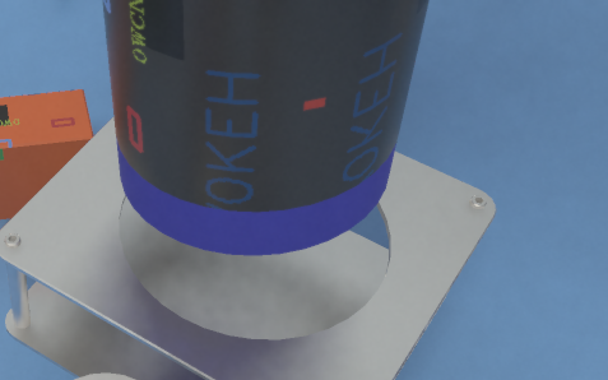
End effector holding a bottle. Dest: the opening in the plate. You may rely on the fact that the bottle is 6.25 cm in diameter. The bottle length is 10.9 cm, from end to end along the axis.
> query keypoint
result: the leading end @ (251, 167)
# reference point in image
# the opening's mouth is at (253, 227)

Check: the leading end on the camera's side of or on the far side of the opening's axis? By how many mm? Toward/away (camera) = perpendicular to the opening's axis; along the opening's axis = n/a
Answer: Far side, 0.4 mm

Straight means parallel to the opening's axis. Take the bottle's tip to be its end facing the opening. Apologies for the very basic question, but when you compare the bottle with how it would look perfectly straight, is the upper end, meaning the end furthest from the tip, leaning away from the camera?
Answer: Yes

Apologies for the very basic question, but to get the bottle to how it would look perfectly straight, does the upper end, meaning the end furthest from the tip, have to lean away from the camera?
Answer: No

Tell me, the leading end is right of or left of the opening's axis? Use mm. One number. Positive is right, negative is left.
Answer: -4.1

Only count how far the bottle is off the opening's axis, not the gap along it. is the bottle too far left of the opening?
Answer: yes

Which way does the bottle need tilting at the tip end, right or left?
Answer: Left

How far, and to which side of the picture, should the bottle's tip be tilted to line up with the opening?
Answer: 7.5° to the left

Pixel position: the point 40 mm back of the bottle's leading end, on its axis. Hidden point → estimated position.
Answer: (260, 8)

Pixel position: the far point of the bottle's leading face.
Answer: (270, 93)

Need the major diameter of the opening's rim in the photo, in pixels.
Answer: 273 px

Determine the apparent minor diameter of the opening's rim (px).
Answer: 204 px

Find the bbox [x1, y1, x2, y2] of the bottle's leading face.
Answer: [129, 92, 379, 254]

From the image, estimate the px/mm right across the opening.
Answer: 3.9

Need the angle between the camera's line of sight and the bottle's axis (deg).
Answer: 50.2°

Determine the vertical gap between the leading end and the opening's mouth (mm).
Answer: 19.6 mm

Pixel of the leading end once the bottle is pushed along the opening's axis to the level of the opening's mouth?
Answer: (238, 222)
